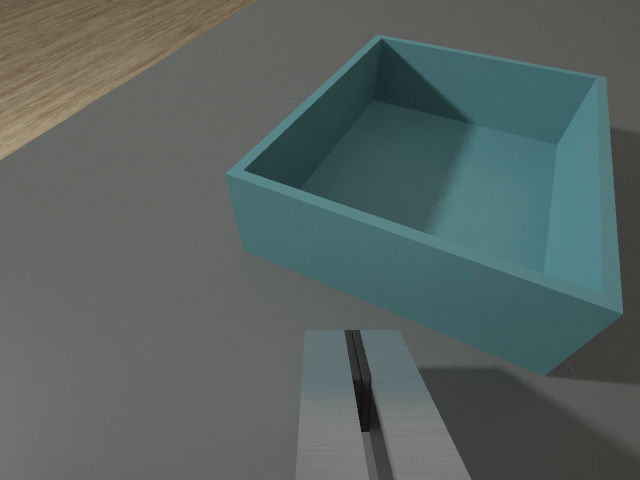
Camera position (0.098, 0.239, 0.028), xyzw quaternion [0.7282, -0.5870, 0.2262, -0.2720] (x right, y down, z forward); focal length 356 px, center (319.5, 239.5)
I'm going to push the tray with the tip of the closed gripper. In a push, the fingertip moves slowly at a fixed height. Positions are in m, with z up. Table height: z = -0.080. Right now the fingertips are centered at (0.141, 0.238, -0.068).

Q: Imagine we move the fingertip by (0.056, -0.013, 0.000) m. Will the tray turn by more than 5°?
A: No.

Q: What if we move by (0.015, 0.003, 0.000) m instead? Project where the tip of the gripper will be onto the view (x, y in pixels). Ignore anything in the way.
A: (347, 303)
